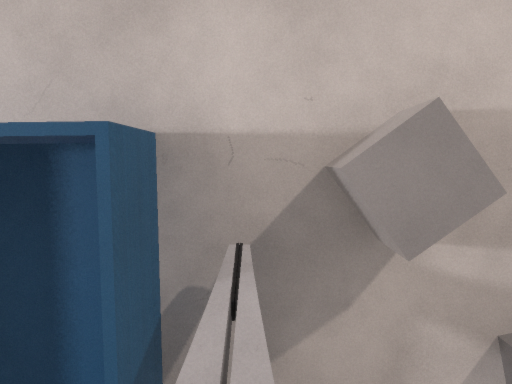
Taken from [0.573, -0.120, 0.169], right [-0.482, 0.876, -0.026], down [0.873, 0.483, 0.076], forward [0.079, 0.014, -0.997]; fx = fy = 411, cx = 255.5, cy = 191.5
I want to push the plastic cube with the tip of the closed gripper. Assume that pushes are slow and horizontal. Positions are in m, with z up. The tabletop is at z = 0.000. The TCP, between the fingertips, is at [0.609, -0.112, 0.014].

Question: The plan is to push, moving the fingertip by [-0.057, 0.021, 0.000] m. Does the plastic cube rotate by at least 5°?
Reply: Yes

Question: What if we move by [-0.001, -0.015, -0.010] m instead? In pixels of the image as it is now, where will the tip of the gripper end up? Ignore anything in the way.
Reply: [210, 226]

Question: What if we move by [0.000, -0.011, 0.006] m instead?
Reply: [212, 241]

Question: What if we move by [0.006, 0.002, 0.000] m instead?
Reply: [237, 268]

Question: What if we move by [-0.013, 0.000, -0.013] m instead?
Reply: [257, 216]

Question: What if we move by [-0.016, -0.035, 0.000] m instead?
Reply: [178, 171]
